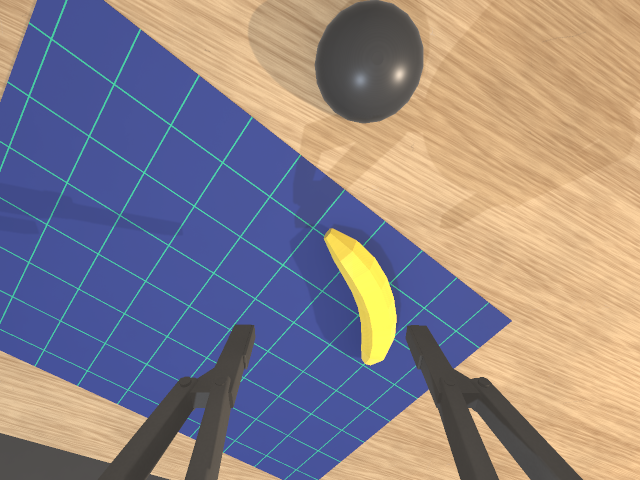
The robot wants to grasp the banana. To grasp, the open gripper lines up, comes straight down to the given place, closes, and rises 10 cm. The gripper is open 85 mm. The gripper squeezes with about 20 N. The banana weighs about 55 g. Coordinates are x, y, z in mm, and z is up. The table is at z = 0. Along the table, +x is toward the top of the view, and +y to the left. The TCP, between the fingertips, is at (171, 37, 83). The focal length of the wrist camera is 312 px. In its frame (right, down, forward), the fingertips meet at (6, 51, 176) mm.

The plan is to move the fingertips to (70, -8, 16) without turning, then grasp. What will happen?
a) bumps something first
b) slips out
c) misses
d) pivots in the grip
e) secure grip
c
